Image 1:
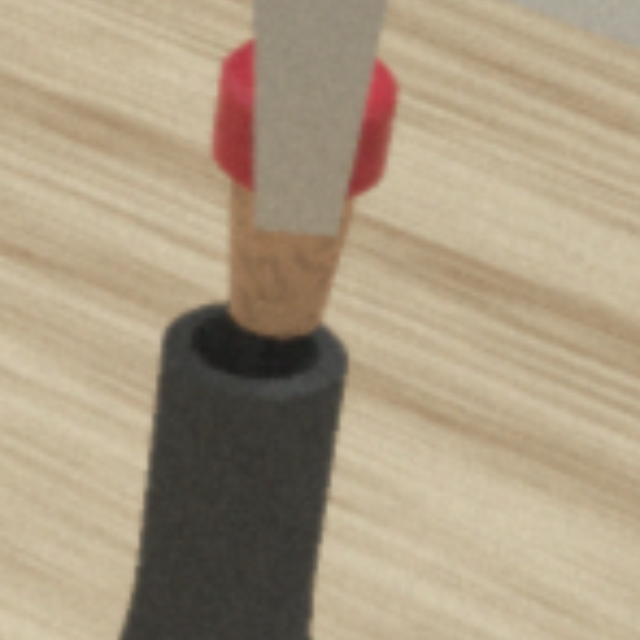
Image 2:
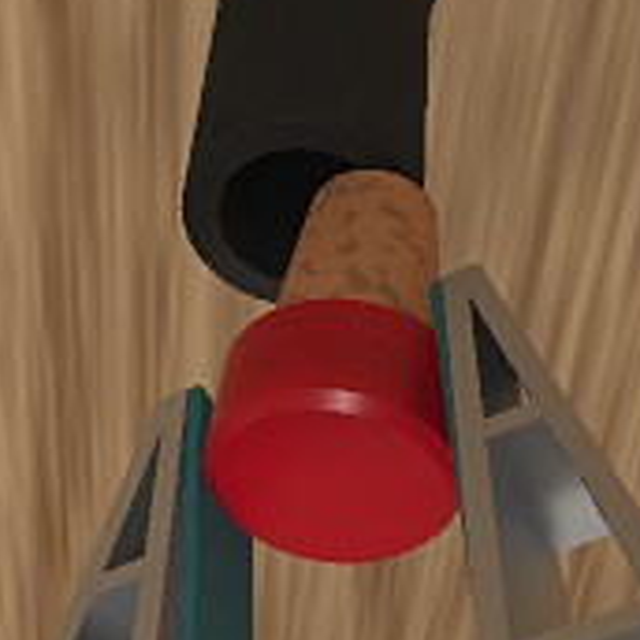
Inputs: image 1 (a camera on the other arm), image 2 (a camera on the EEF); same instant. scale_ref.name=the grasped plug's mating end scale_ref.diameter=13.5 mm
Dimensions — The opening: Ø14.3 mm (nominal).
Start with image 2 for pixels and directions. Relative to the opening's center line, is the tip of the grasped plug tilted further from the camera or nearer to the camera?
nearer
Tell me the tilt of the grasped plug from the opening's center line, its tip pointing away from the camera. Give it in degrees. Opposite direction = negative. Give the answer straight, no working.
-3
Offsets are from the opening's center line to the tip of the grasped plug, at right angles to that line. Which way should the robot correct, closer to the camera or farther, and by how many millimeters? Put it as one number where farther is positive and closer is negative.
+2 mm
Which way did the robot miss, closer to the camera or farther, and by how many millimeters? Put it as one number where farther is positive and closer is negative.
-2 mm
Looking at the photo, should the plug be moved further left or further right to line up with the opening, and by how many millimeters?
Further left, 6 mm
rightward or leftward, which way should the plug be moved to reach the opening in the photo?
leftward
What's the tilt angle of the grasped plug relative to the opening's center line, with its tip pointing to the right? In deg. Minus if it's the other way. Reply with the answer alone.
+4
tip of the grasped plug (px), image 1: (275,308)
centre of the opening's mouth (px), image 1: (255,346)
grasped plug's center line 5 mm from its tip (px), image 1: (281,271)
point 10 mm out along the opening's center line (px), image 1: (266,265)
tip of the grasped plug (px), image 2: (373,220)
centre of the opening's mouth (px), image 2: (301,218)
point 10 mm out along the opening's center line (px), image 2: (293,294)
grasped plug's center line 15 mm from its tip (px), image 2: (353,346)
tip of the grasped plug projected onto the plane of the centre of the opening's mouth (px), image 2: (374,208)
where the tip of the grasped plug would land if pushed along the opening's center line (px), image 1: (273,321)
